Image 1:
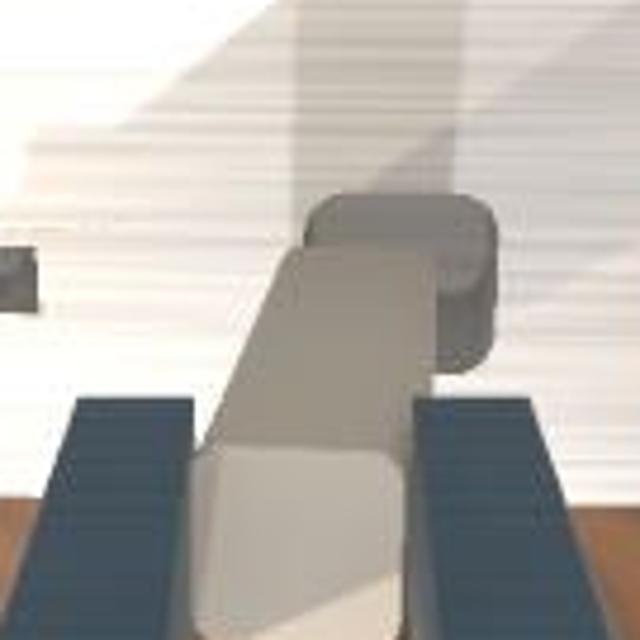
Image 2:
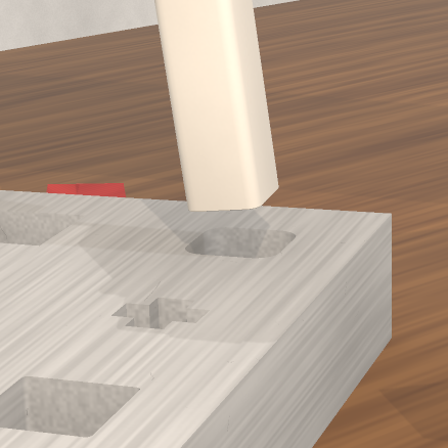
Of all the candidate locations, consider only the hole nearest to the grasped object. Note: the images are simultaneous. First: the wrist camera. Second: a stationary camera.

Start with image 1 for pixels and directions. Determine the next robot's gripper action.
Swing the grasped object's back end 3 degrees right and 6 degrees away from the camera, pivoting on its tip. Move the grasped object 0.45 cm right. Then guide it straight in.
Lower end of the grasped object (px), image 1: (357, 323)
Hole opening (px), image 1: (400, 285)
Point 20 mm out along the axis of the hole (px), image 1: (400, 355)
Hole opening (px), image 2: (240, 242)
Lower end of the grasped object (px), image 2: (233, 198)
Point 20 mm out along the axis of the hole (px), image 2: (238, 151)
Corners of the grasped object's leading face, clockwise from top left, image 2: (184, 212), (210, 188), (281, 185), (258, 209)
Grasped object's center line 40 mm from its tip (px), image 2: (205, 11)
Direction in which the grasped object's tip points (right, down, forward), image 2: [0.16, 0.93, 0.32]
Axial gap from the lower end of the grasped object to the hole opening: 1.09 cm
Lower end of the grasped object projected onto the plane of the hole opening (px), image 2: (235, 248)
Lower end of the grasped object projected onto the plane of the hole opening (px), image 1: (359, 287)

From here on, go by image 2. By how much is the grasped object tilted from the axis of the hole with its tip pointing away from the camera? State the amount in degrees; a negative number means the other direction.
1

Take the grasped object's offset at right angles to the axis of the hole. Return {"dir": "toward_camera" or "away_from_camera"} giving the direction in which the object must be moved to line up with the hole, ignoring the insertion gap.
{"dir": "away_from_camera"}

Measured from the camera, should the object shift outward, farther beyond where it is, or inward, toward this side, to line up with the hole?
Outward
